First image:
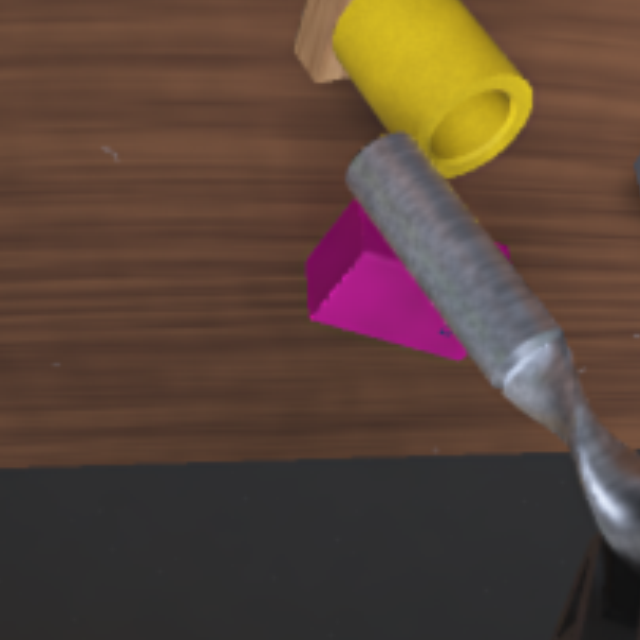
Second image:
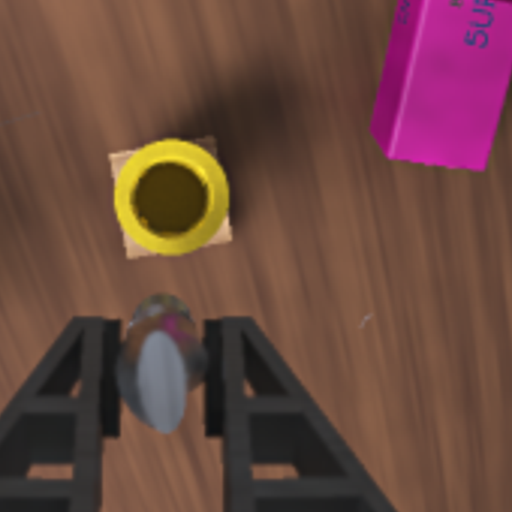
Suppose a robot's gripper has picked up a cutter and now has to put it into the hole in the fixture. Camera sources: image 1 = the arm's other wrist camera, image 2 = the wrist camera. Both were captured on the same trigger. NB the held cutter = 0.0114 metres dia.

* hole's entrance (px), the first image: (473, 128)
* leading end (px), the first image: (377, 157)
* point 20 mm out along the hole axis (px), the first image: (541, 218)
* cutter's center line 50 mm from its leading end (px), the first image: (586, 436)
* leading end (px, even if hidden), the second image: (162, 323)
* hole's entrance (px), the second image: (171, 197)
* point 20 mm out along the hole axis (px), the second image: (172, 197)
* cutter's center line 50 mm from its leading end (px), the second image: (162, 349)
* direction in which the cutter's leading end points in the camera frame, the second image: [0.00, -0.05, 1.00]
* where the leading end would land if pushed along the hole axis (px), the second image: (162, 319)
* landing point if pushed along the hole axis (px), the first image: (356, 127)
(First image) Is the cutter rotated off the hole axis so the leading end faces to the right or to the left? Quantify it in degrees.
left, 1.4 deg
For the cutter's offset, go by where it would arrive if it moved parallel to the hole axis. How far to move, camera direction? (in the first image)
19.3 mm away from the camera.
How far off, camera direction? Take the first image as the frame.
19.3 mm too close to the camera.
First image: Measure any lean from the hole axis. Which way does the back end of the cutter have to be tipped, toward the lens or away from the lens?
Toward the lens
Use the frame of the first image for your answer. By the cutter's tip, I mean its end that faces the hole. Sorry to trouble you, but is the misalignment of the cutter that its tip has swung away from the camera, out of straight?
No
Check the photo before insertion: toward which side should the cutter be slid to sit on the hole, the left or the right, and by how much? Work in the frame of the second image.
The right, 1.8 mm
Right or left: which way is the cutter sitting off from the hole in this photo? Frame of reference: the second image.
left
